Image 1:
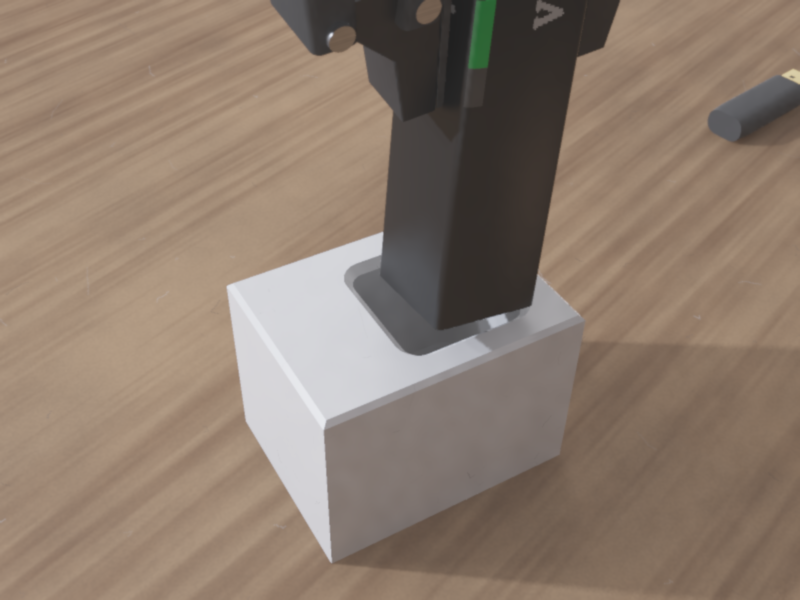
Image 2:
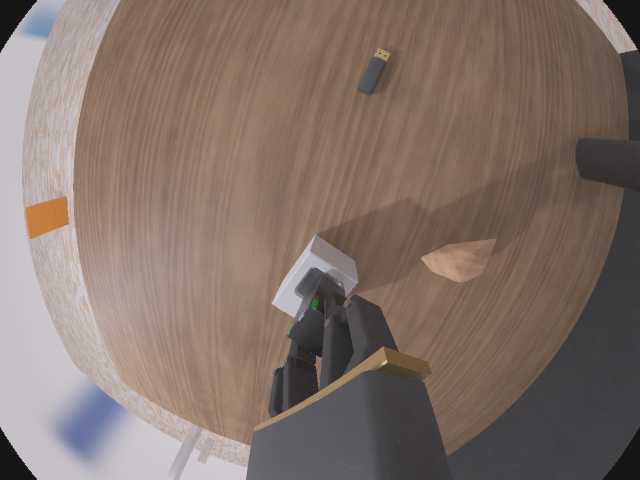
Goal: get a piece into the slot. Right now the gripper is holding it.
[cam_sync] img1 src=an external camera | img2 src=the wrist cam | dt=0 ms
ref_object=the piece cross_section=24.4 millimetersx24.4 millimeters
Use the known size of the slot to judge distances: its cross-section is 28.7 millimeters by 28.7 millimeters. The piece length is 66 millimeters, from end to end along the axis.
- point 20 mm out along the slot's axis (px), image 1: [439, 216]
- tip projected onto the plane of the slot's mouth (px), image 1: [454, 301]
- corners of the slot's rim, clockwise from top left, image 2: [314, 266], [343, 285], [323, 309], [295, 292]
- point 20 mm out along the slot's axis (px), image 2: [316, 302]
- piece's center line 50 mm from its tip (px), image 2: [318, 321]
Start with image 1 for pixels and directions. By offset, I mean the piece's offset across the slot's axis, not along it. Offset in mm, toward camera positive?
3.4 mm
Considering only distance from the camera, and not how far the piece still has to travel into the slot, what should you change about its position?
Move it farther from the camera
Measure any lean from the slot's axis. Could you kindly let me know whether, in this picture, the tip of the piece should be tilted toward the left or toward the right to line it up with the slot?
The tip should be tilted toward the right.
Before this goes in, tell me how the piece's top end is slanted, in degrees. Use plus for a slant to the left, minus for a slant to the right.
-3.1°
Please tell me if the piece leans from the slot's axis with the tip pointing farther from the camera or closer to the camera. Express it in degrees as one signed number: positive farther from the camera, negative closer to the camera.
-10.0
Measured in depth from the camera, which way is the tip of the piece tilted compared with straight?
Toward the camera
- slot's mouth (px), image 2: [318, 289]
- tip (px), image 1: [454, 291]
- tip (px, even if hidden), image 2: [324, 293]
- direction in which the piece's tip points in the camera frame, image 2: [0.09, -0.12, 0.99]
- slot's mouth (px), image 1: [435, 289]
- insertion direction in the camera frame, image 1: [-0.01, 0.74, 0.68]
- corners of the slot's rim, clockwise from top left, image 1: [346, 273], [456, 234], [528, 307], [412, 353]
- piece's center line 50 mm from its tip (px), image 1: [484, 61]
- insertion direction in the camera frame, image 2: [0.08, -0.30, 0.95]
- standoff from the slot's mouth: 3.0 mm
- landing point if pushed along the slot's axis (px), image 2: [325, 291]
